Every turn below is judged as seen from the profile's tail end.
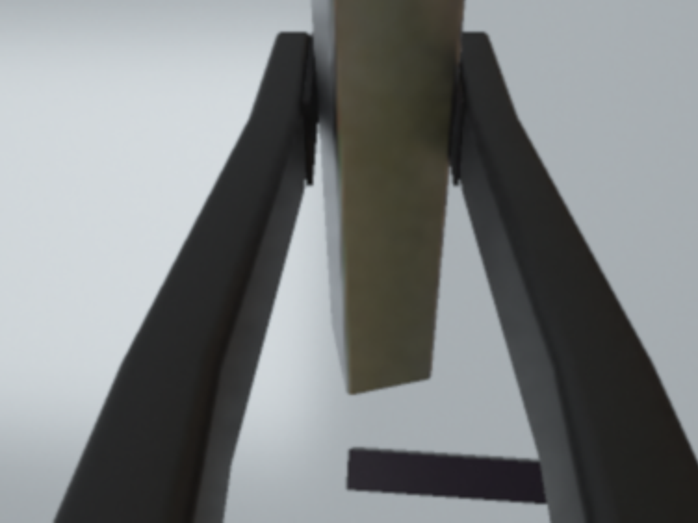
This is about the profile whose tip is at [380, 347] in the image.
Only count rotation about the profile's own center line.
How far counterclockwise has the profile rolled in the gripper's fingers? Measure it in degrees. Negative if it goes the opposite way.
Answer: 12.3
